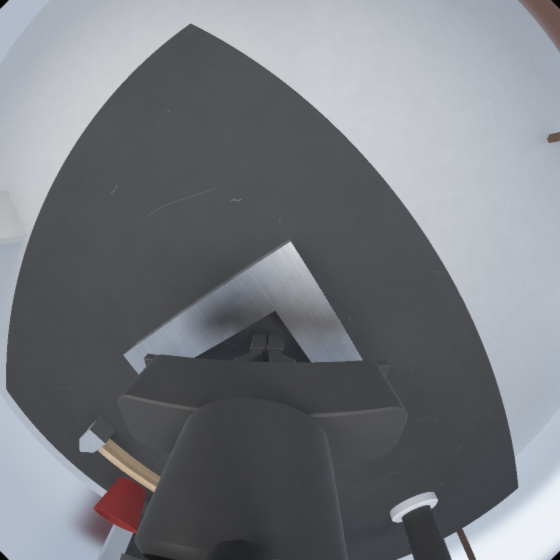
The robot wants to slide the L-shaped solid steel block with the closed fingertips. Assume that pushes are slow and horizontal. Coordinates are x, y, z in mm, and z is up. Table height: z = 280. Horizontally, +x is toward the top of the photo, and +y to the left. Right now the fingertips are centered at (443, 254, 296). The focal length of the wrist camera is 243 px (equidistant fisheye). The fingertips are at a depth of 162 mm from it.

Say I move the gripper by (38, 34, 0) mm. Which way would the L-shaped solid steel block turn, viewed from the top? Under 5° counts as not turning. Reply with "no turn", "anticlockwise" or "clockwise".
no turn
